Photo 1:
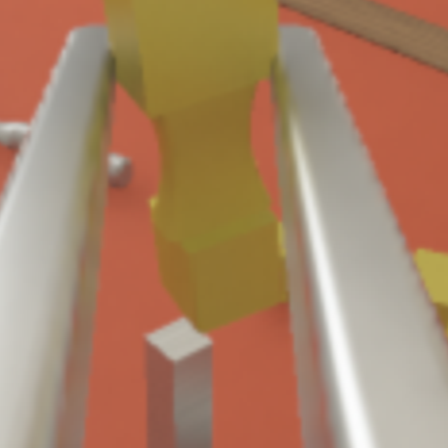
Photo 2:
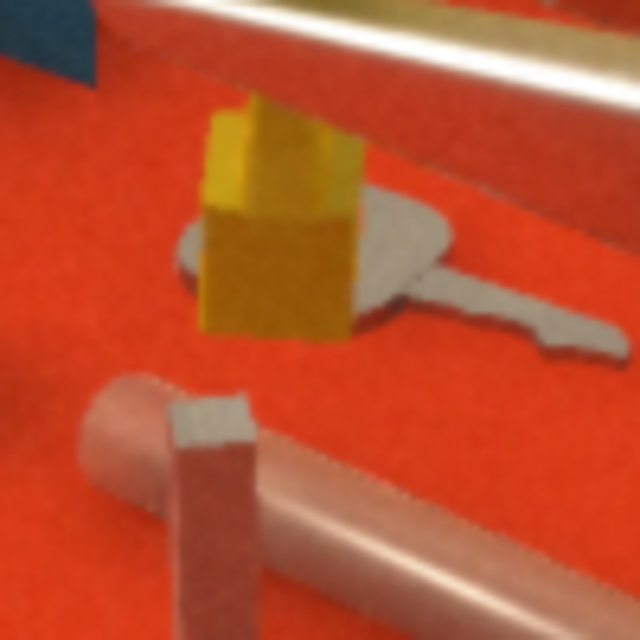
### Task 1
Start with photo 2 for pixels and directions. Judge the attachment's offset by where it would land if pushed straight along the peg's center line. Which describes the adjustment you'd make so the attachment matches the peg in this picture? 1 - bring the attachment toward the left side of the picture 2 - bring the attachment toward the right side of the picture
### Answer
1
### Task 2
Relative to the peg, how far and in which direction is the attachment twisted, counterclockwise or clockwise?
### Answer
It's twisted 12° clockwise.
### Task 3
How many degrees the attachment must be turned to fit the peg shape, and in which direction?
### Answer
12° counterclockwise
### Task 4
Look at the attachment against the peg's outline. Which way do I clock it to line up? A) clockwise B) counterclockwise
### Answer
B
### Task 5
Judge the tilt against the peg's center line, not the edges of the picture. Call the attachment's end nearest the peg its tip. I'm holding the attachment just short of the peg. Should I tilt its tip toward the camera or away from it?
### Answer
Toward the camera.
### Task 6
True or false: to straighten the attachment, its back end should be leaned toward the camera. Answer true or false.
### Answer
false
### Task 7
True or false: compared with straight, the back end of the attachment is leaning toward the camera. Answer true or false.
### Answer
true
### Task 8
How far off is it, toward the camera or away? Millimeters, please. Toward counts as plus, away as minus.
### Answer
-2.6 mm
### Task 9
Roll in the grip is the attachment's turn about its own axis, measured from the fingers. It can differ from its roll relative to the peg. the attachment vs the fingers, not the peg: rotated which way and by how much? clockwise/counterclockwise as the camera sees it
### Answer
counterclockwise, 26°
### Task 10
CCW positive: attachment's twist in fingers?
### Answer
+26°
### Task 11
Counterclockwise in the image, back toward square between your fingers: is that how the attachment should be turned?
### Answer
No
